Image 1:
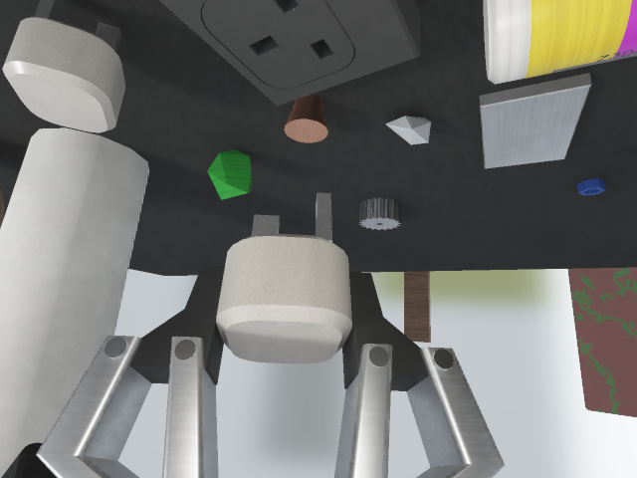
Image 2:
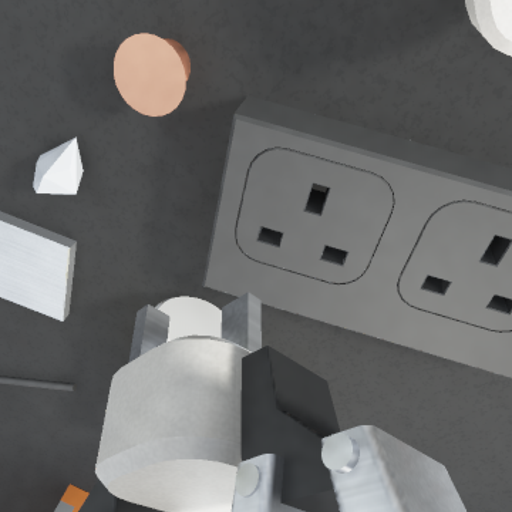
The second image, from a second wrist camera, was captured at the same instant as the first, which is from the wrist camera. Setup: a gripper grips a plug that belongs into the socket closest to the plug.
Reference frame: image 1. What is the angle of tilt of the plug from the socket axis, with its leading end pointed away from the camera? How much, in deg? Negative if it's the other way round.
+19.8

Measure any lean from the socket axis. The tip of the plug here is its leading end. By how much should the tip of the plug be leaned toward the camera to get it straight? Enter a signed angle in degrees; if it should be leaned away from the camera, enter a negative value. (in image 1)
19.8°

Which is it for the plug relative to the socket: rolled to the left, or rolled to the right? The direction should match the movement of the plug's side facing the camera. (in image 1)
Right

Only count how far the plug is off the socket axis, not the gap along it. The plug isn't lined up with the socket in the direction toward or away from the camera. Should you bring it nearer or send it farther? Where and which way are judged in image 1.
Nearer

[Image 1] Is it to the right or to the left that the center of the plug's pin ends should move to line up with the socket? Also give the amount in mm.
9.3 mm left
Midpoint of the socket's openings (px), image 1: (281, 38)
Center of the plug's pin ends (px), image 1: (290, 219)
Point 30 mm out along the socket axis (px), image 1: (271, 116)
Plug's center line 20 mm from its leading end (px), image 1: (287, 273)
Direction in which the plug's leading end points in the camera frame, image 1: [0.02, -0.81, 0.58]
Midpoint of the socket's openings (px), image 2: (309, 221)
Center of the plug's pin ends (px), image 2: (217, 316)
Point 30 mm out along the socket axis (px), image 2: (297, 270)
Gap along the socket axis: 59.1 mm
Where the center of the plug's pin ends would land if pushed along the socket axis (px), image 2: (264, 206)
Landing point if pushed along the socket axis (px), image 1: (304, 67)

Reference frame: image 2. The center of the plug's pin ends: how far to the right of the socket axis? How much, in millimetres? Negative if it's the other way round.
-15.1

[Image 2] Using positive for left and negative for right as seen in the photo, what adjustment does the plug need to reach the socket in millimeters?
-15.1 mm
